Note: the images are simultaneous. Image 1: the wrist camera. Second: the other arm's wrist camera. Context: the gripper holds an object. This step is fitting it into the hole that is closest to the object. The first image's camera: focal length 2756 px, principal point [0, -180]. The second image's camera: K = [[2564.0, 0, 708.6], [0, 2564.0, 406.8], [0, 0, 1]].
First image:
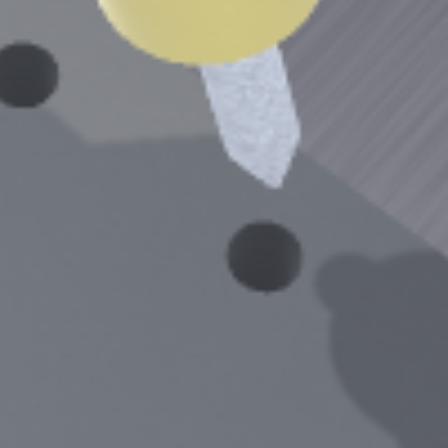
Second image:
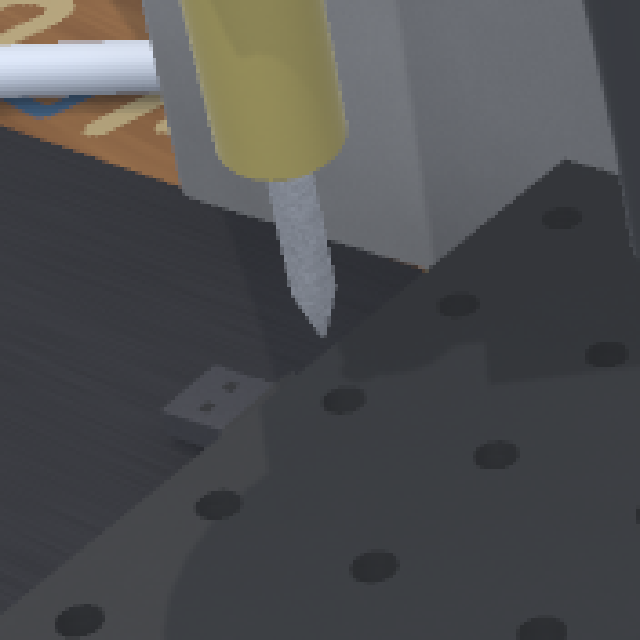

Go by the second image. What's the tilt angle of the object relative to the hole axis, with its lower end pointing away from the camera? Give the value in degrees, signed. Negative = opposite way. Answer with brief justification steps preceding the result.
Lower end at [323, 334]
30 mm back along its center line: [279, 125]
If it were straight, that would be at [279, 90]
The difference has a component of 29.7 px toward the camera
At about 4.9 px/mm, that's 29.7 / 4.9 = 6.1 mm
Its tail end leans asin(6.1 / 30) = 12° that way, so its lower end points away from the camera
So: 12
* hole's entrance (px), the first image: [264, 256]
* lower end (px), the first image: [275, 183]
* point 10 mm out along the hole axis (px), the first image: [277, 191]
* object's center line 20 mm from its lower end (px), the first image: [232, 34]
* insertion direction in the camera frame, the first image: [0.00, 0.54, 0.84]
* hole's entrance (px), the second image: [344, 400]
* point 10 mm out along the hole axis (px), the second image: [331, 325]
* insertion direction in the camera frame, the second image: [0.06, 0.80, 0.60]
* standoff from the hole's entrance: 9.0 mm
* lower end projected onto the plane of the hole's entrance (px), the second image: [335, 401]
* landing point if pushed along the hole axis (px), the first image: [263, 242]
